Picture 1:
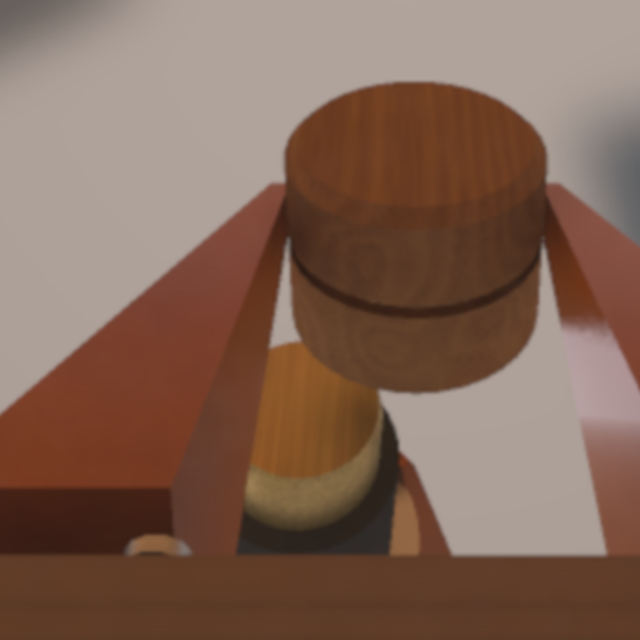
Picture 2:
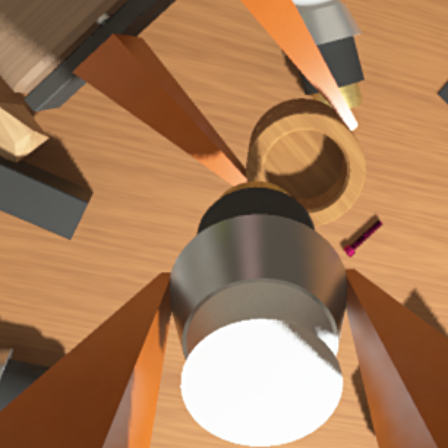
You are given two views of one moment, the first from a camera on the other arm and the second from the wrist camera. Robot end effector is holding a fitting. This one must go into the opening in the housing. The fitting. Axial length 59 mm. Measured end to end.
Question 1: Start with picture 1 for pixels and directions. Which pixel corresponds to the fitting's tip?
[302, 404]

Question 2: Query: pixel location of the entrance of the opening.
[414, 301]

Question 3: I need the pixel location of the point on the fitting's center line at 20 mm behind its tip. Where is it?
[300, 487]

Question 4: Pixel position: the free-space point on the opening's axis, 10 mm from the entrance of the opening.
[414, 356]

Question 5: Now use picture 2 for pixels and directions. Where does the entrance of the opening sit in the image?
[305, 171]

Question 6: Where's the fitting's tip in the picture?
[255, 218]

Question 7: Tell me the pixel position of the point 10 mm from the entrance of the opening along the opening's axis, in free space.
[307, 181]

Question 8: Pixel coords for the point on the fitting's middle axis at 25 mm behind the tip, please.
[257, 272]

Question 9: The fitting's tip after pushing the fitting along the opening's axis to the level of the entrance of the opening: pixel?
[256, 199]

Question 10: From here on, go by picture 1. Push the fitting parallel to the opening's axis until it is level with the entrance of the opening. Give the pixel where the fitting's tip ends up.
[297, 314]

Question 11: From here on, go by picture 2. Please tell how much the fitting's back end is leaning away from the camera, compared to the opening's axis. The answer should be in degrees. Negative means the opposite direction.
+9

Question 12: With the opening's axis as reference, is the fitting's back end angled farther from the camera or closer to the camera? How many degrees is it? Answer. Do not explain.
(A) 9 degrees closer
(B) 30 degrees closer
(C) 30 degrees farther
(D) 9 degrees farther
D

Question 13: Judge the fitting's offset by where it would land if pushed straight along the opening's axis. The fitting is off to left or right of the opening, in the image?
Left

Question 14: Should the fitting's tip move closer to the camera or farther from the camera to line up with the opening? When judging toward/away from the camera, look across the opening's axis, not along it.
Closer

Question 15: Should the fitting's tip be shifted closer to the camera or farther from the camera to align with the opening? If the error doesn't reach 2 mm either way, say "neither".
Closer

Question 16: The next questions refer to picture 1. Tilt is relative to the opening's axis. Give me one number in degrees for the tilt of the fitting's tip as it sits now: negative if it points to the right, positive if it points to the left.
-3°

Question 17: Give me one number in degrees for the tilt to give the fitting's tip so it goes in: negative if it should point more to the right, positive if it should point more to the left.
+3°
